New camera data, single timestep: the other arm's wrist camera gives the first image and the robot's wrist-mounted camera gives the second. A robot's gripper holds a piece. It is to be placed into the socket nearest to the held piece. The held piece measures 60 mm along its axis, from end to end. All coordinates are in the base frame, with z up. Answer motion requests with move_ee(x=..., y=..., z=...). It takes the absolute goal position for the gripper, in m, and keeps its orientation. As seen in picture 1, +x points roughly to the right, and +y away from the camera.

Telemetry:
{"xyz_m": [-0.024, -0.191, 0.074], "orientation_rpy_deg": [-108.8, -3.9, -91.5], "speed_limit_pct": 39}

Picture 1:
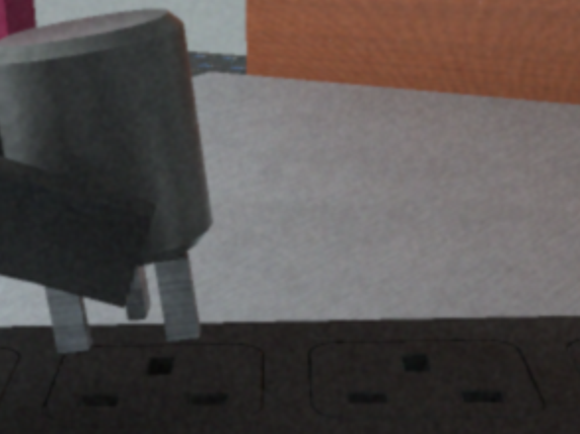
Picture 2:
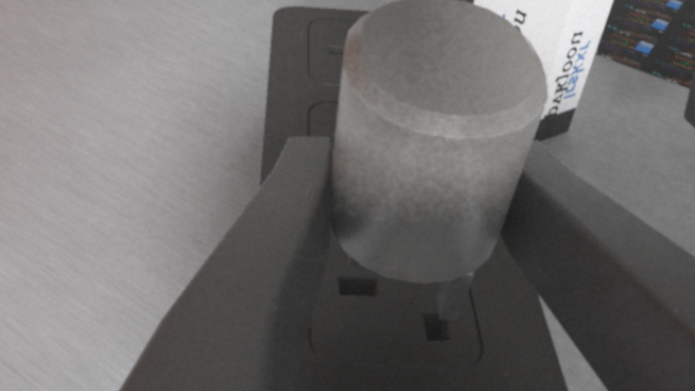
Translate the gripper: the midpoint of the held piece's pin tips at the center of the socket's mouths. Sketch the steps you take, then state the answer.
Now at [-0.024, -0.191, 0.074]
Move by [0.004, 0.000, -0.012]
x: -0.024 + 0.004 = -0.020
y: -0.191 + 0.000 = -0.191
z: 0.074 - 0.012 = 0.062
Answer: move_ee(x=-0.020, y=-0.191, z=0.062)
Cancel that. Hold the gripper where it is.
move_ee(x=-0.024, y=-0.191, z=0.074)
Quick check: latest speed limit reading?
39%
